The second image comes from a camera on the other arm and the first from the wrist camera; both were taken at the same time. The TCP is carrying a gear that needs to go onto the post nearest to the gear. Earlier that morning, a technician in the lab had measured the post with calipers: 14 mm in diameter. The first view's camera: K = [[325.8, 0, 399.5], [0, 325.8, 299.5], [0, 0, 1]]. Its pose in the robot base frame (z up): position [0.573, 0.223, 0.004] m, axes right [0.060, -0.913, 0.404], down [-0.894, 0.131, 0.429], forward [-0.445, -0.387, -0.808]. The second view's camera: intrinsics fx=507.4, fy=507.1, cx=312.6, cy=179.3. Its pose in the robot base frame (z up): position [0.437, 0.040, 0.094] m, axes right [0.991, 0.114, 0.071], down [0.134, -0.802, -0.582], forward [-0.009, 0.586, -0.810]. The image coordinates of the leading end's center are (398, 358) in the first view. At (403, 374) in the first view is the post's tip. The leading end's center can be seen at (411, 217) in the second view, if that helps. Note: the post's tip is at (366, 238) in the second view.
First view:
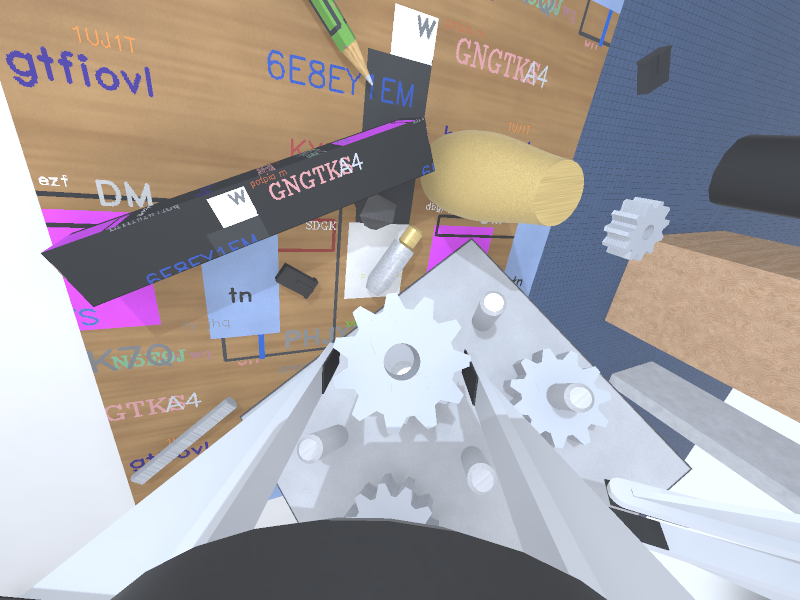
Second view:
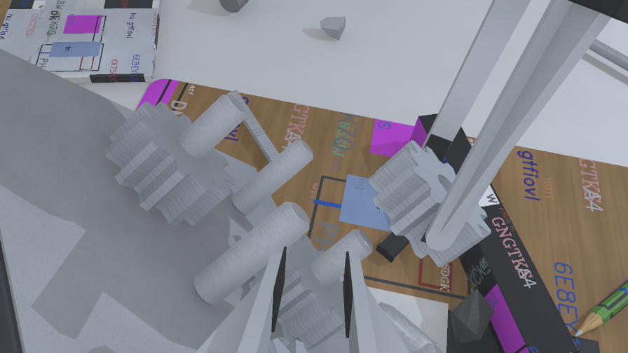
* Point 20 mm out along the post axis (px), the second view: (399, 212)
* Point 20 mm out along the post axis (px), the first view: (398, 372)
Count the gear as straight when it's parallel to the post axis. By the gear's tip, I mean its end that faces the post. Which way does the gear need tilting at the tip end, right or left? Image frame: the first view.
Right
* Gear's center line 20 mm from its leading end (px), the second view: (443, 191)
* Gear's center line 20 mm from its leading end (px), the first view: (401, 361)
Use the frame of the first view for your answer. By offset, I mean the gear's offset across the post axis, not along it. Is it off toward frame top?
Yes
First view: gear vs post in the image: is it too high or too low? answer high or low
high
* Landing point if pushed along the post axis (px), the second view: (373, 245)
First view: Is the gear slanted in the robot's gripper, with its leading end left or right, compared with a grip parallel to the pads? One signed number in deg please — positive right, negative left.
-4
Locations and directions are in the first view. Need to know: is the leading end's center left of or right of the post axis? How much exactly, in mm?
Right, 0.1 mm
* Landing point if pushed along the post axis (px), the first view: (403, 362)
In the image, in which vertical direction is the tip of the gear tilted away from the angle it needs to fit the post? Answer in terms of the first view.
Up
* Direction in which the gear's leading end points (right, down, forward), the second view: [-0.64, 0.62, 0.45]
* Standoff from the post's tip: 22.6 mm
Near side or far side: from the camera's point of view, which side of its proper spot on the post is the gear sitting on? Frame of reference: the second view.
Far side
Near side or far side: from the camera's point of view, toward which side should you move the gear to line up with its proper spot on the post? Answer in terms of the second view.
Near side
